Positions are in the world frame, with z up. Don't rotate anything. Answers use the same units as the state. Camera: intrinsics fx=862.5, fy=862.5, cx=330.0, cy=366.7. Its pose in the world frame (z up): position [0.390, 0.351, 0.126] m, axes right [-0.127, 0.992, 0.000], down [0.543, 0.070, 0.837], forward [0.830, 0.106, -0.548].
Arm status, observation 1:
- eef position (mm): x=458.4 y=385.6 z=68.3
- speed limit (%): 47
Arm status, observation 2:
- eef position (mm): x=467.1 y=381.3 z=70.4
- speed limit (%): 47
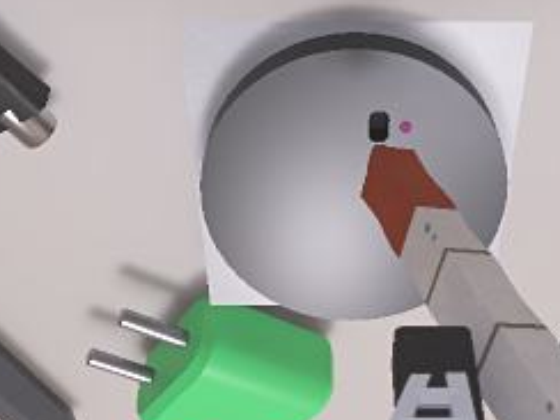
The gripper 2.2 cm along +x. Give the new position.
x=489.1 y=381.3 z=70.4
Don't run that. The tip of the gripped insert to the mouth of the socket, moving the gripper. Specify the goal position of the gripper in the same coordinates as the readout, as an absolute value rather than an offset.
x=475.9 y=383.7 z=53.2
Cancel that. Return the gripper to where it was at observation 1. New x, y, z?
x=458.4 y=385.6 z=68.3
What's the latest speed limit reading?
47%
